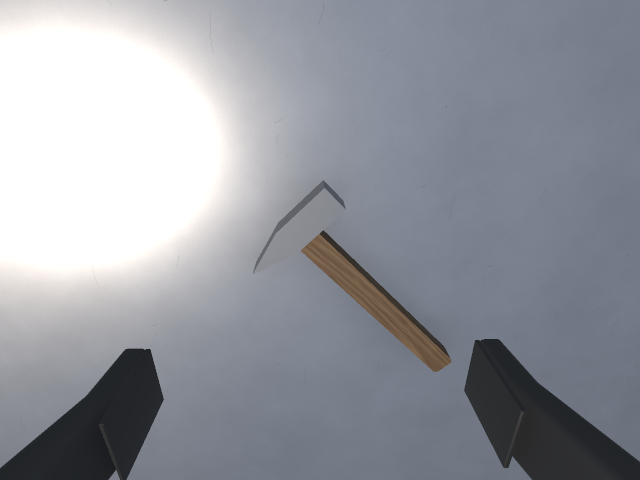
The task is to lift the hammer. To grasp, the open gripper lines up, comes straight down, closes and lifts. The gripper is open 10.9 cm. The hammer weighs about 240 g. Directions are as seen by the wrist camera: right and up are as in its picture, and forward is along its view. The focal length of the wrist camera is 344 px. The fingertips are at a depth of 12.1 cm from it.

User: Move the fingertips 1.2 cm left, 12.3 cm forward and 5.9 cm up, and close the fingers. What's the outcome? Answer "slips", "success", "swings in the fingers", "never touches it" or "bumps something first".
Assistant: success
